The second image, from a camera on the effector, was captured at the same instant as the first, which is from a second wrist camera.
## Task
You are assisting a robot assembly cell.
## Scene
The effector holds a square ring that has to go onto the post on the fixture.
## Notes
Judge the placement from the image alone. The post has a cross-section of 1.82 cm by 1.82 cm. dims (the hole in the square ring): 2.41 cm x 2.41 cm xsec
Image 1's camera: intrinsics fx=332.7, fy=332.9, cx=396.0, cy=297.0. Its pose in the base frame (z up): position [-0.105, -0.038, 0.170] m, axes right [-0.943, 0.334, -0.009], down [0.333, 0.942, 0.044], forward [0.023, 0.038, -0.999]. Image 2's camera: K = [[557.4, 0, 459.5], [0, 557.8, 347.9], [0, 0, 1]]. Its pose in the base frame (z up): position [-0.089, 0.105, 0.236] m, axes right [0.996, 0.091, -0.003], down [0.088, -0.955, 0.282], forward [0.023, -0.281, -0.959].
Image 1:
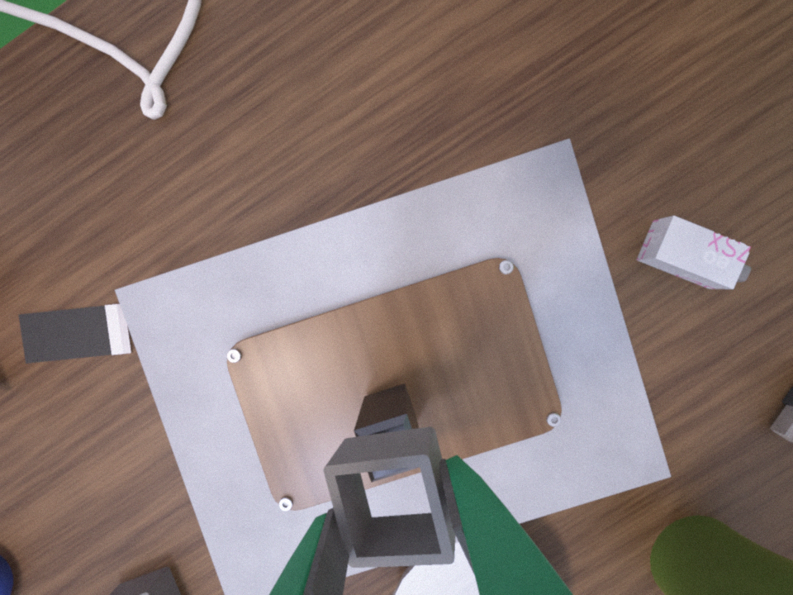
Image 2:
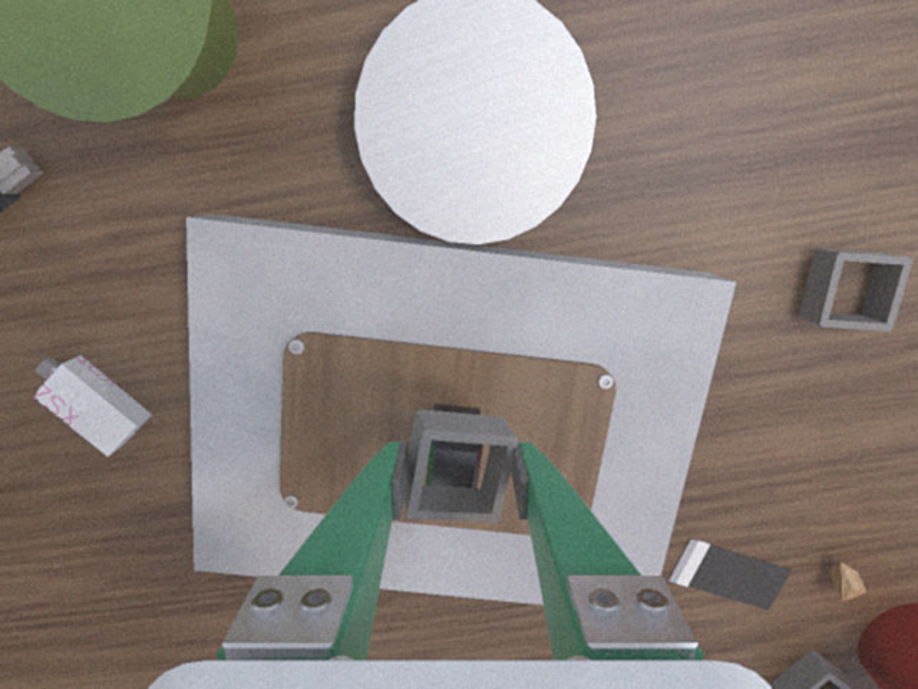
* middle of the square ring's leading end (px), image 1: (398, 478)
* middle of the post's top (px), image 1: (388, 451)
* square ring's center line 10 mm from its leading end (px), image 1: (391, 500)
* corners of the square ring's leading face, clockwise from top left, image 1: (342, 438), (434, 425), (457, 520), (365, 526)
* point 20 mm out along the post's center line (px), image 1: (386, 490)
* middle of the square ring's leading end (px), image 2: (453, 454)
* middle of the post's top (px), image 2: (453, 469)
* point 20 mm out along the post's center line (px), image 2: (452, 501)
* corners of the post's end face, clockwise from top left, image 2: (435, 448), (476, 453), (471, 490), (430, 485)
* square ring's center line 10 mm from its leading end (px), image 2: (459, 469)
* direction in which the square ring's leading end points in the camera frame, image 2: [-0.21, -0.30, 0.93]
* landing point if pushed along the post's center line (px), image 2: (453, 449)
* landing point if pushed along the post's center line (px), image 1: (398, 471)

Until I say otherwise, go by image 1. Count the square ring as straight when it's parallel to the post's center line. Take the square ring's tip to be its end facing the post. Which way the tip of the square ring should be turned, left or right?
It should be turned to the left.

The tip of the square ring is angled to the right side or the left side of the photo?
It is angled to the right side.

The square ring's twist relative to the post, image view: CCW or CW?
CW

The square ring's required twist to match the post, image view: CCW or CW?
CCW

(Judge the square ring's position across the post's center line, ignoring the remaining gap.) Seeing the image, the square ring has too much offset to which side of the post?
The right

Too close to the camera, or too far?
Too far.

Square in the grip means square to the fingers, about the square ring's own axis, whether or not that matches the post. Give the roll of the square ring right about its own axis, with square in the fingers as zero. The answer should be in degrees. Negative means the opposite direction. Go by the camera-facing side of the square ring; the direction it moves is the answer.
11.1

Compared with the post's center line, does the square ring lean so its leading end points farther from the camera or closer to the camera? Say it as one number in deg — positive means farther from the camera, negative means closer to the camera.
-4.0

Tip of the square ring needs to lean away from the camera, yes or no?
Yes

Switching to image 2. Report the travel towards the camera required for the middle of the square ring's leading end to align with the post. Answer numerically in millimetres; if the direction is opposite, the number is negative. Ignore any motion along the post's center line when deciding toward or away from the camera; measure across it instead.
-7
